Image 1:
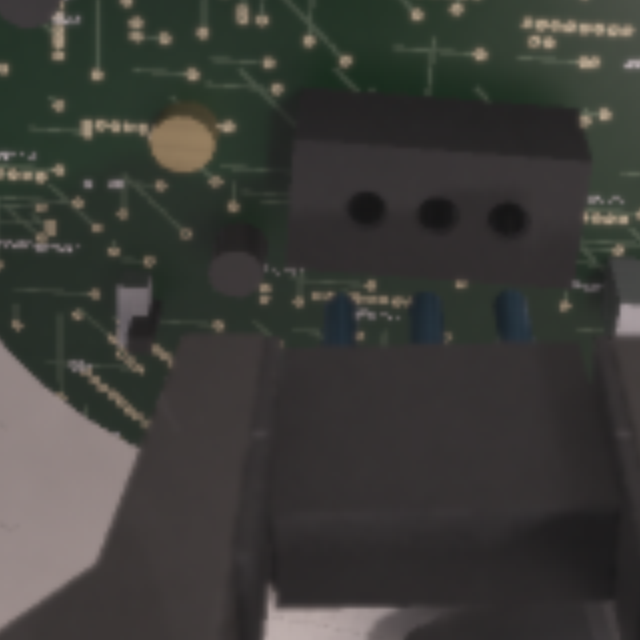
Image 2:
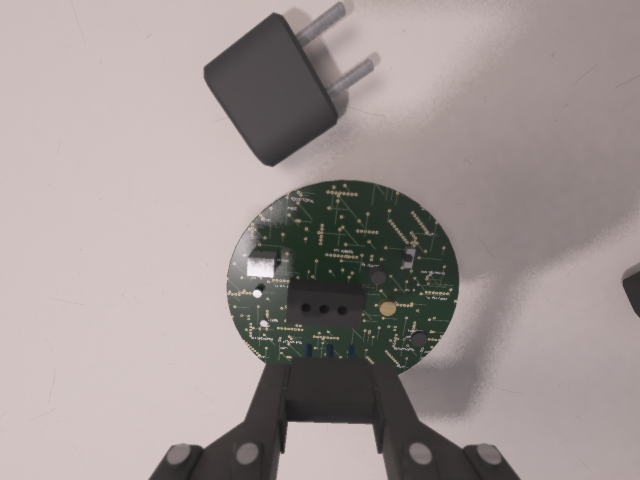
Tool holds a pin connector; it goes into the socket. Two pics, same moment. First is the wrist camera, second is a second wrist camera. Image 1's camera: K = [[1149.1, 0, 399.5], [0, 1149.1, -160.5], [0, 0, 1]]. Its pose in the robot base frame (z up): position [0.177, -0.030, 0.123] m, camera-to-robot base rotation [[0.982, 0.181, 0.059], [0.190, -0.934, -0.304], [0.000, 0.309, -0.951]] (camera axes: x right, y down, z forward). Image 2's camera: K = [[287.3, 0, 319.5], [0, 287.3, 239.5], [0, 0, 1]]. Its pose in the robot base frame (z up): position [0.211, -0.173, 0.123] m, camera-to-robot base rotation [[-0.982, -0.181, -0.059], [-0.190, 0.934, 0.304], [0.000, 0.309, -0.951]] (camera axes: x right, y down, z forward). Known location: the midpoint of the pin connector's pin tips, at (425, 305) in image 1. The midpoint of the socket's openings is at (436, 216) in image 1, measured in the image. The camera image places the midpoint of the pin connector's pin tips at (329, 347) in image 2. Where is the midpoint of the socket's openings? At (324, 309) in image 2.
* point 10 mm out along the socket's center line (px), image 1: (439, 276)
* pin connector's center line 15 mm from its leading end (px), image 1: (435, 428)
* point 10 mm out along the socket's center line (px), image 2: (324, 323)
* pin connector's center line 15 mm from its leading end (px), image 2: (329, 378)
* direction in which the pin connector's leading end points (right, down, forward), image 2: [0.03, -0.33, 0.94]
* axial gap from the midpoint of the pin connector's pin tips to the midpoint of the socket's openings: 19.3 mm
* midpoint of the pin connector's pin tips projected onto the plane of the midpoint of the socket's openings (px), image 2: (328, 318)
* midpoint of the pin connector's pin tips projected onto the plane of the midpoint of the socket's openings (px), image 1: (421, 184)
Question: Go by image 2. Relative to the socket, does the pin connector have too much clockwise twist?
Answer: No.
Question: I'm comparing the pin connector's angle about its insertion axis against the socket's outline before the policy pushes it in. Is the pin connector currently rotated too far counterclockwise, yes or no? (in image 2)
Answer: Yes.
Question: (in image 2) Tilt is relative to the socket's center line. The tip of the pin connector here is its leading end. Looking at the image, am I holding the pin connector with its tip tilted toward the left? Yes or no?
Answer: No
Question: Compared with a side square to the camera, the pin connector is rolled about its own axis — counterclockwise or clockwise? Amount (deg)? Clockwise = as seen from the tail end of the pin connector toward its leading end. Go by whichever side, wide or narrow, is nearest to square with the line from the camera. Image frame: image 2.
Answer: 1° clockwise
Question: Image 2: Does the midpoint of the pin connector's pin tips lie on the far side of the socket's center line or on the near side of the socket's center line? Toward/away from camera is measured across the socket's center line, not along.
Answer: far side
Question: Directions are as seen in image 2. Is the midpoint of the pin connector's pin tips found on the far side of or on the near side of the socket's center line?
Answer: far side
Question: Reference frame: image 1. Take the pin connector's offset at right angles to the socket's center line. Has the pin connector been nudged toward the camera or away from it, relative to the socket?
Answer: Toward it
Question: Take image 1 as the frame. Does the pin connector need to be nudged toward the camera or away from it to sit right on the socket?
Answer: Away from it
